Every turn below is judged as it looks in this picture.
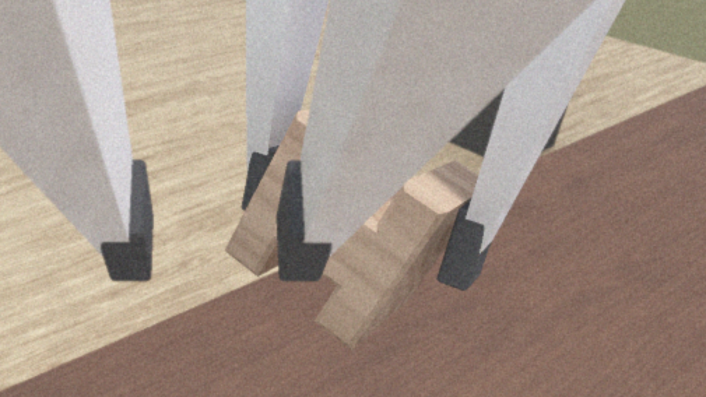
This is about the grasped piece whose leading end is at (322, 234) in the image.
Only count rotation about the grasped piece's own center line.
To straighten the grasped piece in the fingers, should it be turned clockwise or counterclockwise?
Counterclockwise
